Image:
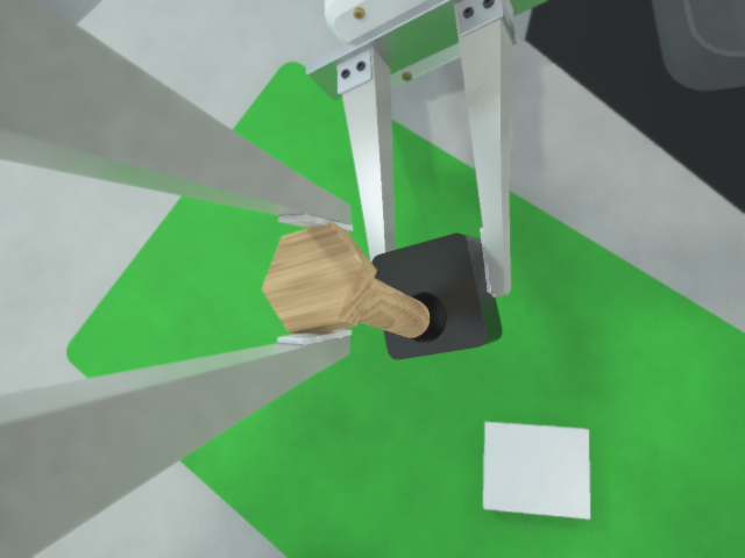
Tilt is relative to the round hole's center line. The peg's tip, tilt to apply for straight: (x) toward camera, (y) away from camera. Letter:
x
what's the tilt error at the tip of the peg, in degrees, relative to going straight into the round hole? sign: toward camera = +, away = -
-5°
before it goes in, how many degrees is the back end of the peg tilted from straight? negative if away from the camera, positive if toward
+5°
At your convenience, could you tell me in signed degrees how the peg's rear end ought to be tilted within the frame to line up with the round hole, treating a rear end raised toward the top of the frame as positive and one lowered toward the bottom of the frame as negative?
-12°
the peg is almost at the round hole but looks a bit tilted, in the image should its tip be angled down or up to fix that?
its tip should be angled up.
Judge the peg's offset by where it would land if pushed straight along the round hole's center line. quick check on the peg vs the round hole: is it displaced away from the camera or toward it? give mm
away from the camera, 2.2 mm
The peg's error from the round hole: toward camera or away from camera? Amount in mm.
Away from camera, 2.2 mm.
